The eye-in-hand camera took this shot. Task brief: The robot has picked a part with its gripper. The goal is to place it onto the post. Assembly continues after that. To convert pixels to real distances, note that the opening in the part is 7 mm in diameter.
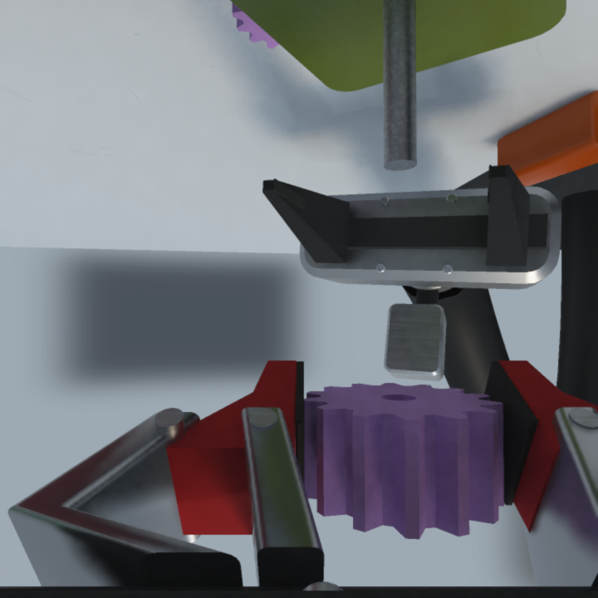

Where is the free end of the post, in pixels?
(400, 165)

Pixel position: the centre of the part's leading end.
(398, 397)

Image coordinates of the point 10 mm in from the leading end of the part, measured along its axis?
(398, 446)

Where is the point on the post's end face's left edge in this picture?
(383, 166)

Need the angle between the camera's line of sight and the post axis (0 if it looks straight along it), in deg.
71

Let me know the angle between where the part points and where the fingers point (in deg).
61

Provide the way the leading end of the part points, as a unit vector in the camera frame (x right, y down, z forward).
[0.00, -1.00, 0.02]

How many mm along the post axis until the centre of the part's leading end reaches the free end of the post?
46.5 mm

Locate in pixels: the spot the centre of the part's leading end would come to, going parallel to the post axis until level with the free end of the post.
(397, 170)

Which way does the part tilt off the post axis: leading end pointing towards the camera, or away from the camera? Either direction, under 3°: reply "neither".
neither

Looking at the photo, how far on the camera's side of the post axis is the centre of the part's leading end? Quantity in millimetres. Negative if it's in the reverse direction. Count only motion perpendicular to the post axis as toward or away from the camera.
-2.9

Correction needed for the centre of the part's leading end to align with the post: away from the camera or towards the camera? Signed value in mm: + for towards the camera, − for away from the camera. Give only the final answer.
2.9

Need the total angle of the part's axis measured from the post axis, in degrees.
0
